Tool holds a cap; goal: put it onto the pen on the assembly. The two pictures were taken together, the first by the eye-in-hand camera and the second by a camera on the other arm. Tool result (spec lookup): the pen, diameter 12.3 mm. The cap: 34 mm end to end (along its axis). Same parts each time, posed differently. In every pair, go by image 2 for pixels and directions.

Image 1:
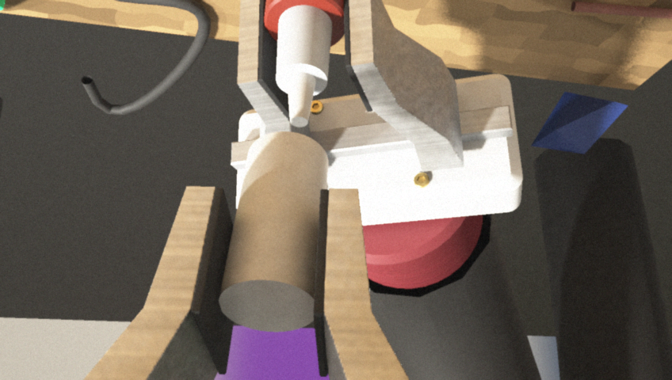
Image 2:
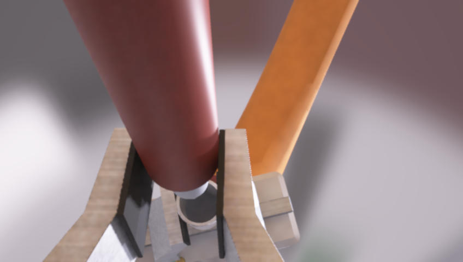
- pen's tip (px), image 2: x=192, y=193
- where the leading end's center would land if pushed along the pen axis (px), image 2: x=197, y=192

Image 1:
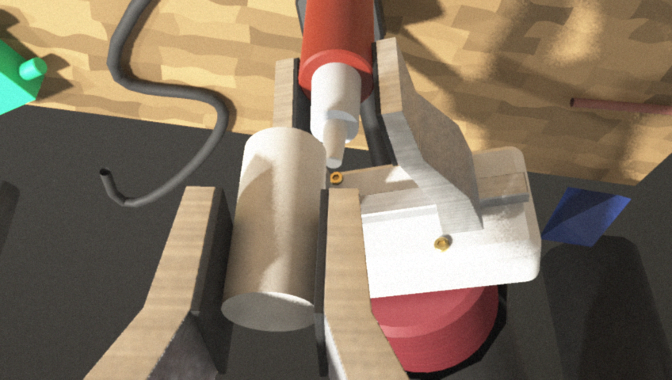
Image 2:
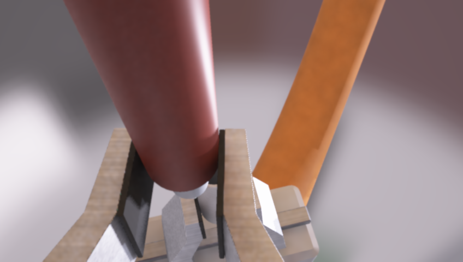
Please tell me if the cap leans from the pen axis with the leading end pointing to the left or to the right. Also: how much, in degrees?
0 degrees
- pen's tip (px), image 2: x=192, y=193
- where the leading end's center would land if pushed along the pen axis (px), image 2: x=213, y=157
